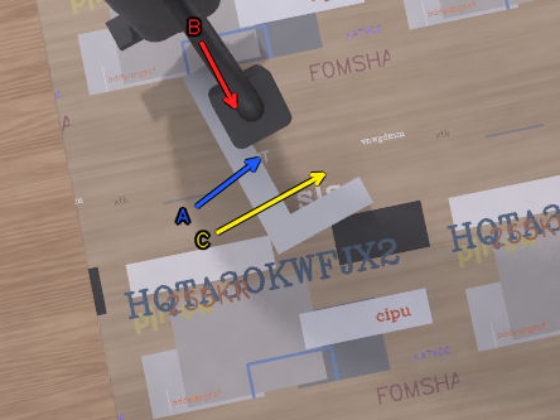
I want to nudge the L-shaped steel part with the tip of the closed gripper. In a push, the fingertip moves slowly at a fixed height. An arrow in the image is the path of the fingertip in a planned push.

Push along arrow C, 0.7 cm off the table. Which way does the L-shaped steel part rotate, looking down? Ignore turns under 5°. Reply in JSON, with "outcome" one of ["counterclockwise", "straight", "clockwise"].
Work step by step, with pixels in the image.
The push goes from (217, 232) to (323, 174).
In the image, it goes mostly right.
The center of mass is at (268, 173).
The push's line passes below the center of mass.
Pushing right, below the center of mass, turns it counterclockwise.
Answer: {"outcome": "counterclockwise"}
